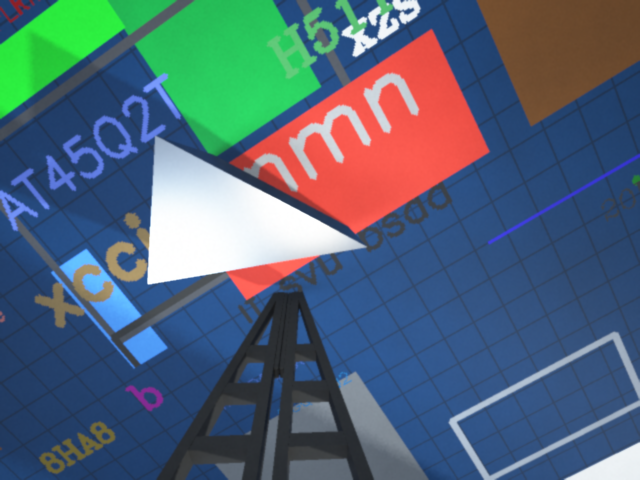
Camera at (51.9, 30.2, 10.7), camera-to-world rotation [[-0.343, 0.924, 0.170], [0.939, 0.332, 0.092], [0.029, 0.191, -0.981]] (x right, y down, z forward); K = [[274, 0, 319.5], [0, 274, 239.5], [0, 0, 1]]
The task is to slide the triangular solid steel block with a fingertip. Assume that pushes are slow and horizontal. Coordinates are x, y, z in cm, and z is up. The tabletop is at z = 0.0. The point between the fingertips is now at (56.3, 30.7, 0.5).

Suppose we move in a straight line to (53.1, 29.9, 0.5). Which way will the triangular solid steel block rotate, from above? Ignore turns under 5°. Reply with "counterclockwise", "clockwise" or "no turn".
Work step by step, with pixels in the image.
The push goes from (288, 296) to (294, 215).
In the image, it goes mostly up.
The center of mass is at (243, 216). Projected to the push's height, it's at (252, 212).
The push's line passes right of the center of mass.
Pushing up, right of the center of mass, turns it counterclockwise.
Answer: counterclockwise
